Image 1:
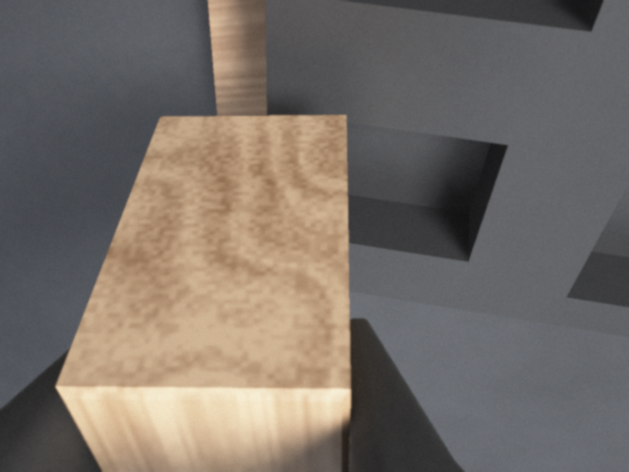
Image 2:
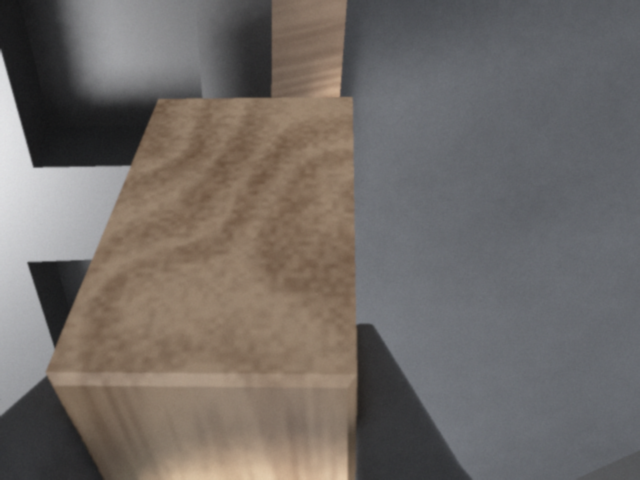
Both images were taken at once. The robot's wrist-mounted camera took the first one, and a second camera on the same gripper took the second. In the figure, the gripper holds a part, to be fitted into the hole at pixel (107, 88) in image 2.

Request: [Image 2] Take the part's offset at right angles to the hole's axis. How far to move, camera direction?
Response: 5.3 mm toward the camera.
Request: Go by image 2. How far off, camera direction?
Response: 5.3 mm too far from the camera.
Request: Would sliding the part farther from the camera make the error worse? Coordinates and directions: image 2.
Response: Yes
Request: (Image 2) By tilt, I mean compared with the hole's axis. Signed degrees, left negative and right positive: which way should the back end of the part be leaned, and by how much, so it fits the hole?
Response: +7°
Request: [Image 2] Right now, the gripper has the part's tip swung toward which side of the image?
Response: Right
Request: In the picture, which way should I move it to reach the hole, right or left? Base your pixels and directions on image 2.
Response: left
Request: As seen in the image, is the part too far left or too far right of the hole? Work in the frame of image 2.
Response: Too far right
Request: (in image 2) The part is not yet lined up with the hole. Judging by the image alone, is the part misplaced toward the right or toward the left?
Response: Toward the right
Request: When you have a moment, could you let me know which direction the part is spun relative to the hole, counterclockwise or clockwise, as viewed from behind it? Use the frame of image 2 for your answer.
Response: Counterclockwise
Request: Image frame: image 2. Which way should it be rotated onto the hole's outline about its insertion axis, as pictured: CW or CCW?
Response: CW
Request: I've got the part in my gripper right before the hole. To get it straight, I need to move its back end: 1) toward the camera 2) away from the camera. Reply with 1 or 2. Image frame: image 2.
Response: 1
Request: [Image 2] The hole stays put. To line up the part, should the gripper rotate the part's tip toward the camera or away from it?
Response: Rotate the tip 5° away from the camera.
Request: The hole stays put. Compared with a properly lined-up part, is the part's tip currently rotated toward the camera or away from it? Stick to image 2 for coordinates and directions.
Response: The tip is rotated 5° toward the camera.
